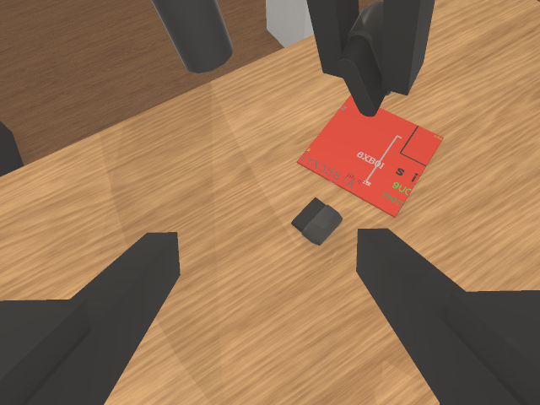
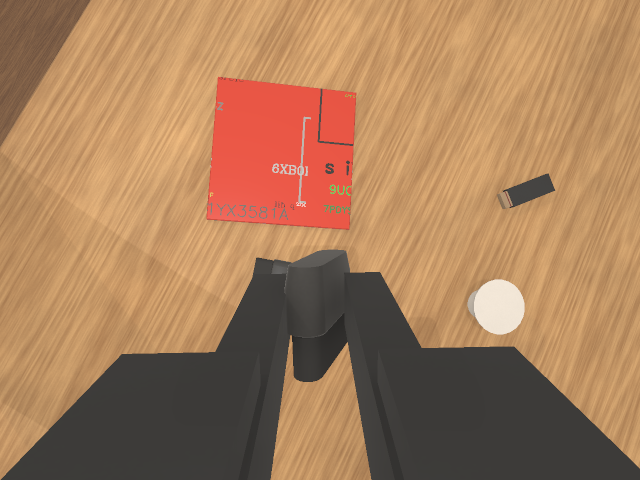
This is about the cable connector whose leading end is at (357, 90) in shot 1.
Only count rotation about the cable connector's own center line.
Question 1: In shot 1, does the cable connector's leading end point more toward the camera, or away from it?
Toward
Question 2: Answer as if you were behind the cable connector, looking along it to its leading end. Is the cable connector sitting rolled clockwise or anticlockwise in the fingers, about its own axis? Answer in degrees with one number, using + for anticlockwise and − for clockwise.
-19
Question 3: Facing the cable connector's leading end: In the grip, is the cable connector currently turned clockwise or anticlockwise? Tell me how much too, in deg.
19° anticlockwise
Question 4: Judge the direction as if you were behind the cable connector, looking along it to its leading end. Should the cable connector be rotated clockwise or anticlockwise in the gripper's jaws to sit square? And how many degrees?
19° anticlockwise
